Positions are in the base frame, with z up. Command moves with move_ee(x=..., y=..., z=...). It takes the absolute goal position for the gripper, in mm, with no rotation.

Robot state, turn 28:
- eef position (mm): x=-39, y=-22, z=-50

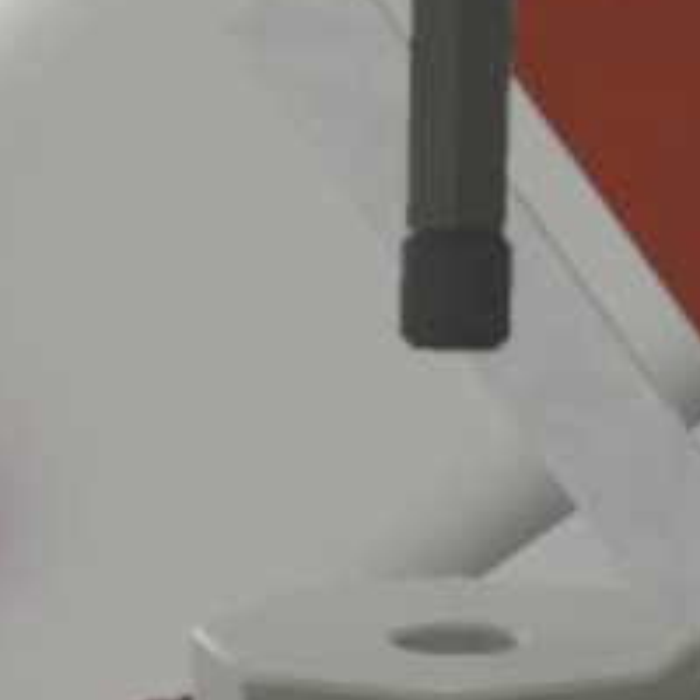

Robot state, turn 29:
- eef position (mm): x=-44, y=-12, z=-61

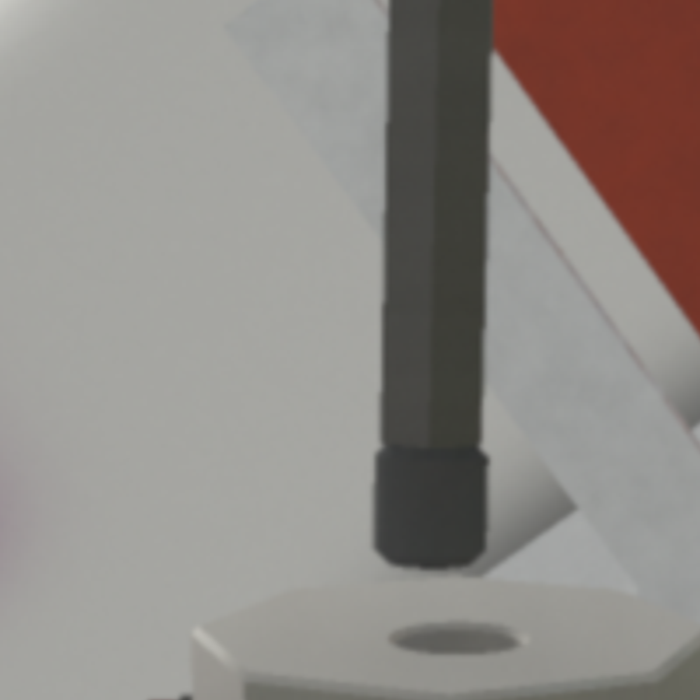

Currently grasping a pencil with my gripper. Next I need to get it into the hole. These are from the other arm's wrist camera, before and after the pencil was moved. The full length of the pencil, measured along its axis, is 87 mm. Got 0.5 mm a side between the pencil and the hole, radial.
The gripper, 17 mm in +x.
move_ee(x=-27, y=-12, z=-61)

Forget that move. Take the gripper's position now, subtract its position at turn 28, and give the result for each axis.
x=-5, y=10, z=-11
